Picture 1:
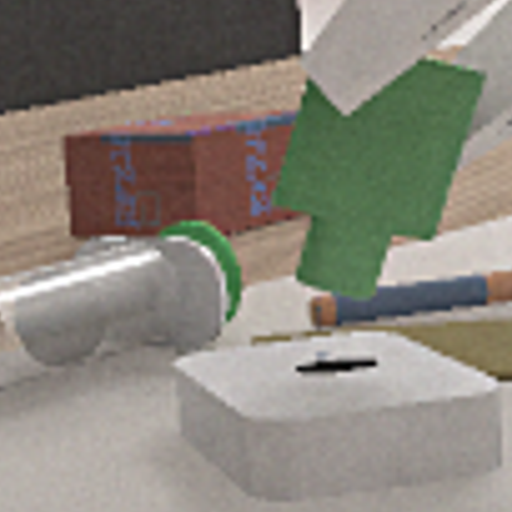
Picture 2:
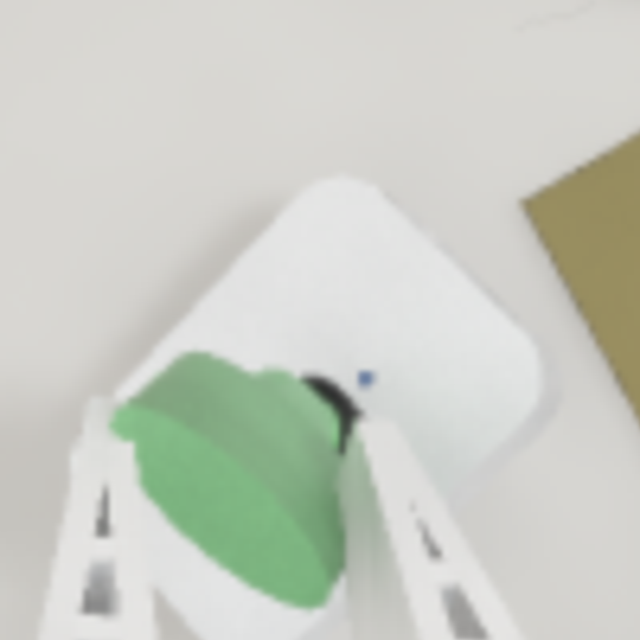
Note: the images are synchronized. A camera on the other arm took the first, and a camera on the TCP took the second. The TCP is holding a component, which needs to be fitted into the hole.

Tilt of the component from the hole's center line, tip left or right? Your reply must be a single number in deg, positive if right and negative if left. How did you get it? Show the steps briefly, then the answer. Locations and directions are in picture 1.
Tip at (333, 288)
30 mm back along its center line: (394, 86)
If it were straight, that would be at (321, 80)
The difference has a component of 72.6 px right
At about 7.15 px/mm, that's 72.6 / 7.15 = 10.2 mm
Its back end leans asin(10.2 / 30) = 20° that way, so its tip points left
Answer: -20

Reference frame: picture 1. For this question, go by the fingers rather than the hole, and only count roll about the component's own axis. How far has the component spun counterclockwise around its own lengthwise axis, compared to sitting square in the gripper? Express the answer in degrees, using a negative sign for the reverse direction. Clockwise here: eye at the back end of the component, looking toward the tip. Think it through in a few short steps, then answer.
Across its tip, its midline runs from (297, 280) to (369, 296)
Square in the fingers, that would run from (310, 287) to (355, 289)
So it's rolled about 34° clockwise
Answer: -34

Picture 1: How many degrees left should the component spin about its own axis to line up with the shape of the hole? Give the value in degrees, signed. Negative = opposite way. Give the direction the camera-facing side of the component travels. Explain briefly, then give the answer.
Across its tip, its midline runs from (297, 280) to (369, 296)
Matched to the hole, that would run from (297, 280) to (369, 296)
So it's rolled about 0°
Answer: 0
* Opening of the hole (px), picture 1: (337, 365)
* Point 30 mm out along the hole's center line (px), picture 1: (325, 162)
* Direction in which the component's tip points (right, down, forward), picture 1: [-0.25, 0.93, 0.28]
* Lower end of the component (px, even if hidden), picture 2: (288, 416)
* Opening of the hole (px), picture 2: (323, 423)
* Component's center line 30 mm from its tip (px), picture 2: (230, 493)
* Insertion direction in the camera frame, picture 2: [0.47, 0.02, 0.88]
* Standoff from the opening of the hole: 11.6 mm
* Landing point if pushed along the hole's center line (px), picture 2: (323, 423)
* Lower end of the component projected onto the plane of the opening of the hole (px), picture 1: (337, 365)

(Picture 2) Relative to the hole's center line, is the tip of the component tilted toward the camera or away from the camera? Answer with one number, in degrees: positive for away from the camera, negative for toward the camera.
13

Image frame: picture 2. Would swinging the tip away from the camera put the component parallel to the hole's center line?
No
